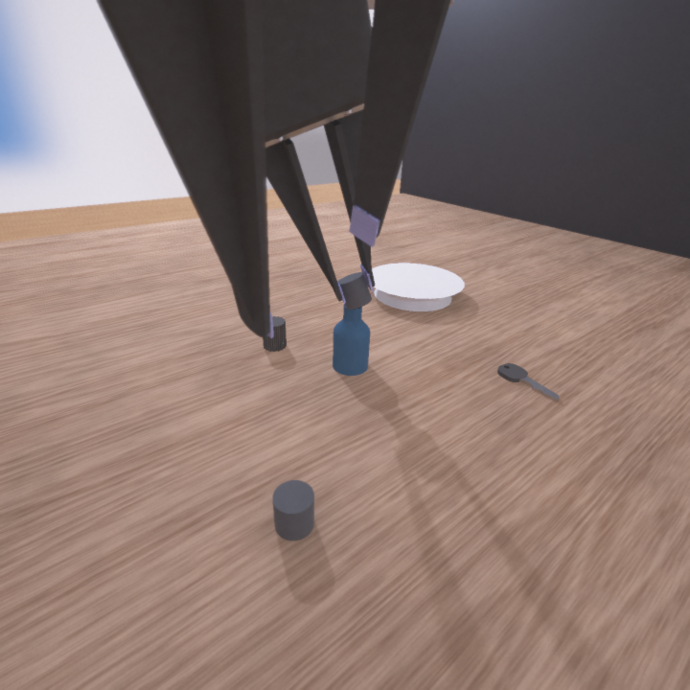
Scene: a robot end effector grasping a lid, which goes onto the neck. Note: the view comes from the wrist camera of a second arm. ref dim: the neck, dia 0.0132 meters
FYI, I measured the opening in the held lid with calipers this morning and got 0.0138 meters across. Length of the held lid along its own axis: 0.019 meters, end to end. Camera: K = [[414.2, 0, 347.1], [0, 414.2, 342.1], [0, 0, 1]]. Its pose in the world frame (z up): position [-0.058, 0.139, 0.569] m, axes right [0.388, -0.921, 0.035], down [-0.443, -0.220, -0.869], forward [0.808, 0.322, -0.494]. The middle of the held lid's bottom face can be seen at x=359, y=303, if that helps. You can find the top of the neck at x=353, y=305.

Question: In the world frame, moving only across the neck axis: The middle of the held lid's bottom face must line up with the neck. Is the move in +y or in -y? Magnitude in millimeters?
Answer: +y, 6 mm
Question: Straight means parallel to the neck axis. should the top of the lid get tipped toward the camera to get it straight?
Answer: yes
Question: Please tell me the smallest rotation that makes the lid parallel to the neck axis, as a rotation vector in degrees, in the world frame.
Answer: [23, 3, 0]
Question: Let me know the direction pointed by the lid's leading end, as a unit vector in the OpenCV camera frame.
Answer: [0.35, 0.86, 0.38]
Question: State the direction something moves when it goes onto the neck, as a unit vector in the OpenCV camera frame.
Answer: [-0.03, 0.87, 0.49]
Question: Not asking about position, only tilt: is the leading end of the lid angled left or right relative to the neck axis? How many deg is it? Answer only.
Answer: right, 22.7 degrees
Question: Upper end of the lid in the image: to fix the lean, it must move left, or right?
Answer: right
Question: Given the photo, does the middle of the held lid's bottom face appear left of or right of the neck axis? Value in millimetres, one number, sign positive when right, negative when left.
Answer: +4
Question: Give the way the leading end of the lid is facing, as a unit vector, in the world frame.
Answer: [0.06, -0.39, -0.92]
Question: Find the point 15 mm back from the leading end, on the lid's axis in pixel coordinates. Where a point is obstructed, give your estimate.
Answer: x=351, y=283
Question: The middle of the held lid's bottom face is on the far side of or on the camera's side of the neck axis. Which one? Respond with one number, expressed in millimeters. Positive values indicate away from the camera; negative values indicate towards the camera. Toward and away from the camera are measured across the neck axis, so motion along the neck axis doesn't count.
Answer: -7
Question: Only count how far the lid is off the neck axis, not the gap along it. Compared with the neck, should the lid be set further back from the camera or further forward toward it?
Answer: Further back
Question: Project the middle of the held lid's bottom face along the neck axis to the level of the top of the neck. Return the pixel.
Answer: x=359, y=309
